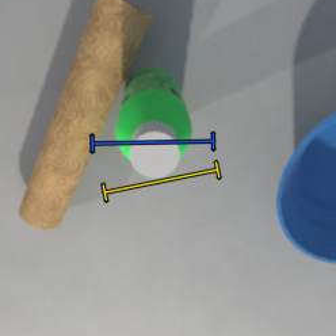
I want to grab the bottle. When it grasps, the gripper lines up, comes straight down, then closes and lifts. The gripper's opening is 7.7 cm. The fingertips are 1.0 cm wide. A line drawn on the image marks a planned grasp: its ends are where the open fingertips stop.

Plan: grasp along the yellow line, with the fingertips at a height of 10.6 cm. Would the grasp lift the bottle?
No
